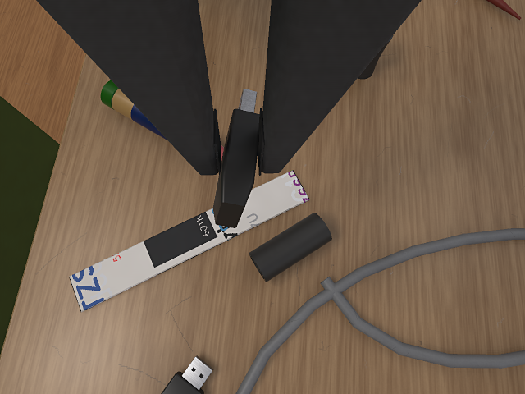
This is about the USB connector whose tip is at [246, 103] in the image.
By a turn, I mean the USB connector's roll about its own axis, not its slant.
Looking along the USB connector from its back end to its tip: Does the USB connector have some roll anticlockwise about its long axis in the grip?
No
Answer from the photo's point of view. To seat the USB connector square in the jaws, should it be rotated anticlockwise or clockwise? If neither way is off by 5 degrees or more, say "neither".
Anticlockwise
